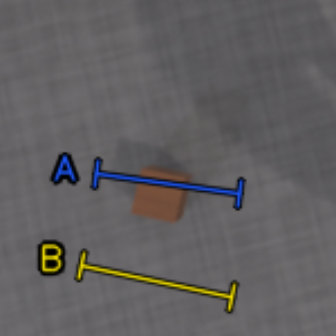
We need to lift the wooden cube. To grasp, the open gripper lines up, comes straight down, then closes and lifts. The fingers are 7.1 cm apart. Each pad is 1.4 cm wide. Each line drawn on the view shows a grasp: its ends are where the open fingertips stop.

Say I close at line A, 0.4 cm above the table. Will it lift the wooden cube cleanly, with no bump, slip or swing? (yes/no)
yes
